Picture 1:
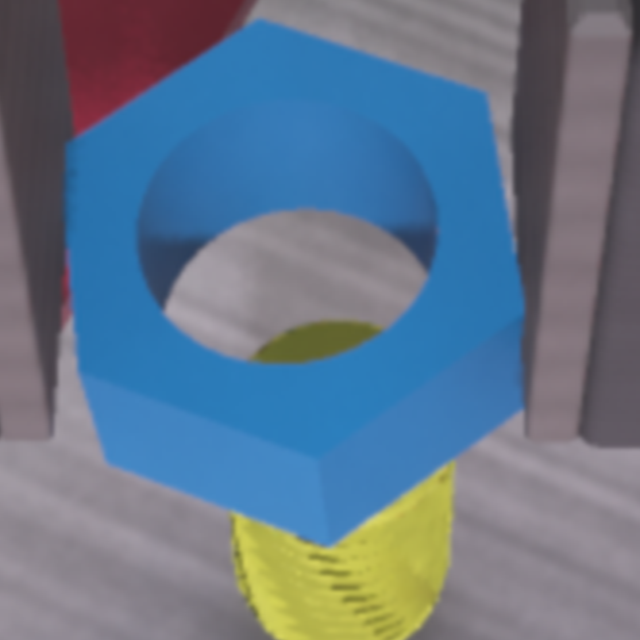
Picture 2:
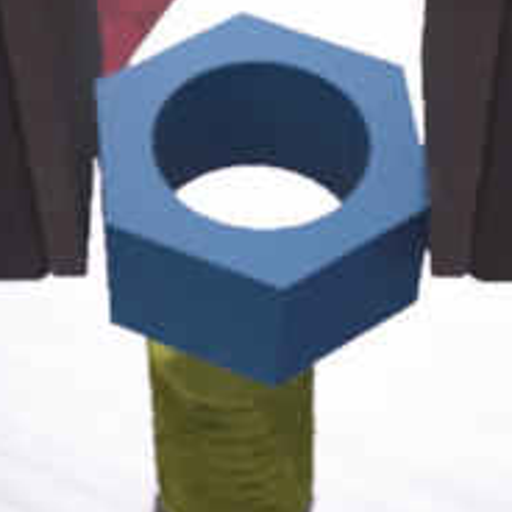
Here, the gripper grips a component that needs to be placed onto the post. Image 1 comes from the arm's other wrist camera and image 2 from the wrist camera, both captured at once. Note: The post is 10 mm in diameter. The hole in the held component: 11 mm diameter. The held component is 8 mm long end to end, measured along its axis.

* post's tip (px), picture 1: (339, 419)
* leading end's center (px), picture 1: (301, 332)
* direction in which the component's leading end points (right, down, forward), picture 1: [0.07, 0.49, 0.87]
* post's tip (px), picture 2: (230, 327)
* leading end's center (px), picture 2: (254, 246)
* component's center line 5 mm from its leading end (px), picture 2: (258, 185)
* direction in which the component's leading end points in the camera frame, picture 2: [-0.04, 0.67, 0.74]
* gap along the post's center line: 7.7 mm
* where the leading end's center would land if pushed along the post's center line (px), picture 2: (256, 331)
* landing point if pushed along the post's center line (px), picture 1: (304, 413)
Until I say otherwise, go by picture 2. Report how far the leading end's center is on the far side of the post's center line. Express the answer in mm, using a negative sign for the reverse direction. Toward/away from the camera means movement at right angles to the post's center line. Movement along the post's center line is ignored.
-0.3
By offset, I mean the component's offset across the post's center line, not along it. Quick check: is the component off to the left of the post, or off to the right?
It's off to the right.
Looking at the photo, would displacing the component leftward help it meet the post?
Yes
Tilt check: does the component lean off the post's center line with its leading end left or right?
left
